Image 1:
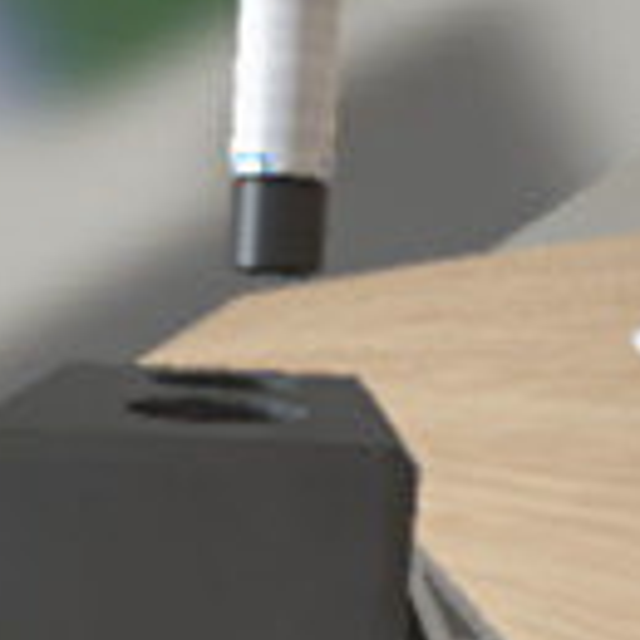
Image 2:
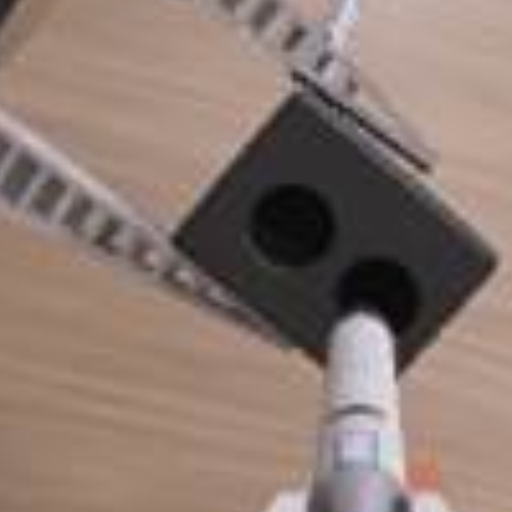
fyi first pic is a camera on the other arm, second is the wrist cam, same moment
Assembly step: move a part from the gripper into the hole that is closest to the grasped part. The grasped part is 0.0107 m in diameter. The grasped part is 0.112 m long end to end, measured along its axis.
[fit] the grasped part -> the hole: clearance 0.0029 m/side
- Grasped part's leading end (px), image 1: [275, 275]
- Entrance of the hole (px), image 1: [224, 379]
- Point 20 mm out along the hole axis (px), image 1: [231, 201]
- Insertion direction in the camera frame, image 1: [-0.03, 0.96, 0.27]
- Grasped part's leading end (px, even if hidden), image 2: [360, 331]
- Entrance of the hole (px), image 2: [376, 299]
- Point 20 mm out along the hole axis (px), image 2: [380, 319]
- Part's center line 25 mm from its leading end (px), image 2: [360, 365]
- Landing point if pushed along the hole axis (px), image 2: [359, 319]
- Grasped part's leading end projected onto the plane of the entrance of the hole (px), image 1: [270, 382]

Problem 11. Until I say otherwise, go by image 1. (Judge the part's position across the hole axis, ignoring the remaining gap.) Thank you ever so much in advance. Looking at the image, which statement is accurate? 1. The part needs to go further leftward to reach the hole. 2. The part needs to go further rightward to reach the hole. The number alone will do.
1

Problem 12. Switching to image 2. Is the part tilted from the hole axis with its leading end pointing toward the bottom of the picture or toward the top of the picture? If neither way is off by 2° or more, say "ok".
ok
